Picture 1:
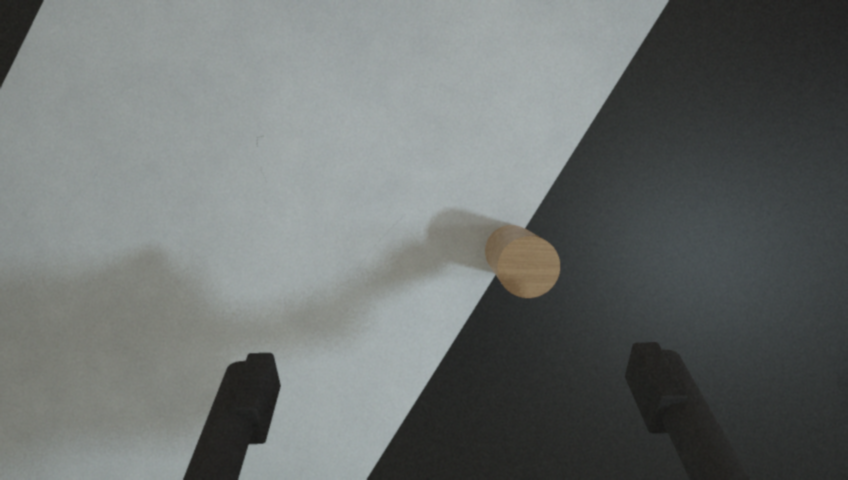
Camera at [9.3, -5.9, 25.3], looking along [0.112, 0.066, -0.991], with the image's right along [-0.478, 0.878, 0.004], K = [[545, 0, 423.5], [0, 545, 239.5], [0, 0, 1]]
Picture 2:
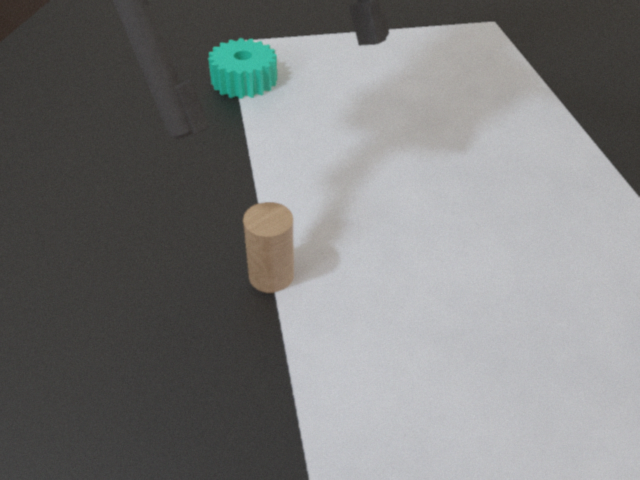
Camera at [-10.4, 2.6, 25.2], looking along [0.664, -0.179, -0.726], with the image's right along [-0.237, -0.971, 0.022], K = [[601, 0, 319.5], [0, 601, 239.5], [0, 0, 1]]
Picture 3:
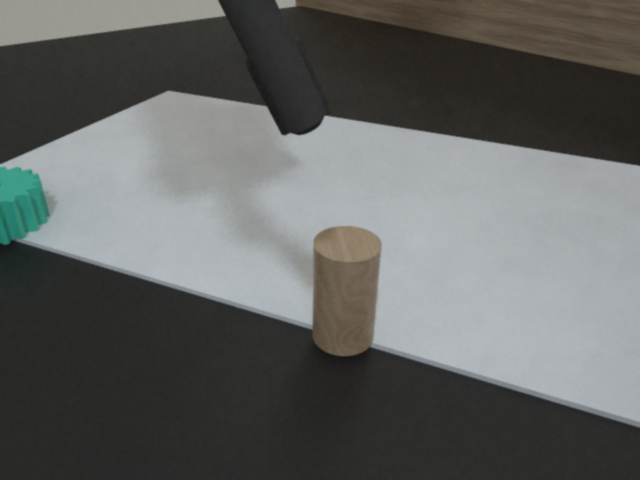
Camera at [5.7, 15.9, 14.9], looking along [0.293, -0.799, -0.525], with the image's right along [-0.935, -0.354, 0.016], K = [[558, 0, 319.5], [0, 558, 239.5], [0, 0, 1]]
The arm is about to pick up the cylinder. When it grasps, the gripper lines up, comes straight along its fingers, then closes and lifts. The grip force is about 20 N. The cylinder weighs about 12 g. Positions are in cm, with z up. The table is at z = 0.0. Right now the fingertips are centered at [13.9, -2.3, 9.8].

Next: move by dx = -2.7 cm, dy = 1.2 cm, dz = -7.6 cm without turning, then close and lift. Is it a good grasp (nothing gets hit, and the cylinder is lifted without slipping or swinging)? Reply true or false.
true

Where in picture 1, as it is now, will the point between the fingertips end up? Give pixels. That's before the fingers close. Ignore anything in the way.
[497, 260]

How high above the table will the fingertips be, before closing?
2.2 cm
